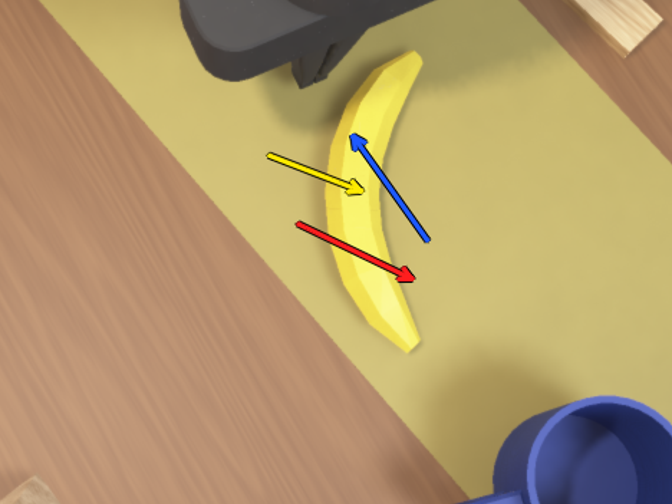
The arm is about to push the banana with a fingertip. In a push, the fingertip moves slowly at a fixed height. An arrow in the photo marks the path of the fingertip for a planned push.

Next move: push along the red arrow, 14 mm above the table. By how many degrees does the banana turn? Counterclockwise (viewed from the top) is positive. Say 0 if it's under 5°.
29
